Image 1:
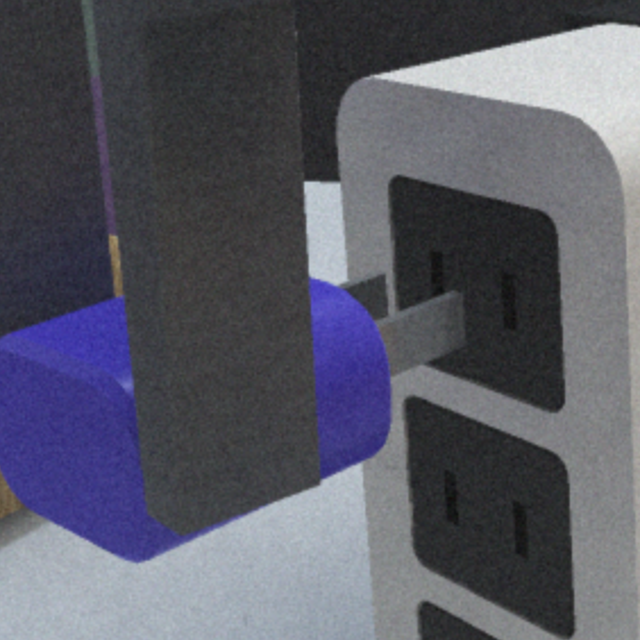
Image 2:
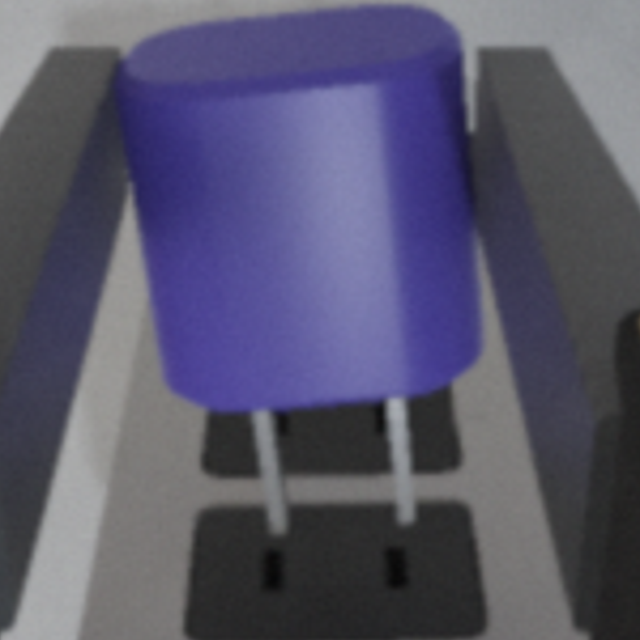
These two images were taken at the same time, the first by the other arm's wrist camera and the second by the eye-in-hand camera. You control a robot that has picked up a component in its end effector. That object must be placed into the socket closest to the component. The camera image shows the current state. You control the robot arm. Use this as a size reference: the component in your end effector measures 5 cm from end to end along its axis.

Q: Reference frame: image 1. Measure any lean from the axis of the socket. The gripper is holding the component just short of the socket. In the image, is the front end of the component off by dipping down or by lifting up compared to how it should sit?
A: up
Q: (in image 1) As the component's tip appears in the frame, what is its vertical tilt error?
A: Tip tilted up
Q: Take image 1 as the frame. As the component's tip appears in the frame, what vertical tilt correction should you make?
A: Tip tilted down
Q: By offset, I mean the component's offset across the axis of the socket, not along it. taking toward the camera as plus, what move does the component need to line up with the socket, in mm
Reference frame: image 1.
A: +1 mm
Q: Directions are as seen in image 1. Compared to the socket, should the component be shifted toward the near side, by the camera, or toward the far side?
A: Toward the near side, 1 mm.
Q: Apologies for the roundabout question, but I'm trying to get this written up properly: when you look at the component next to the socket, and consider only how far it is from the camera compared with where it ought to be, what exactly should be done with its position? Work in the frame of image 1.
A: Move it closer to the camera
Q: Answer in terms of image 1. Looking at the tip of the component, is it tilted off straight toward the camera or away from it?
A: Away
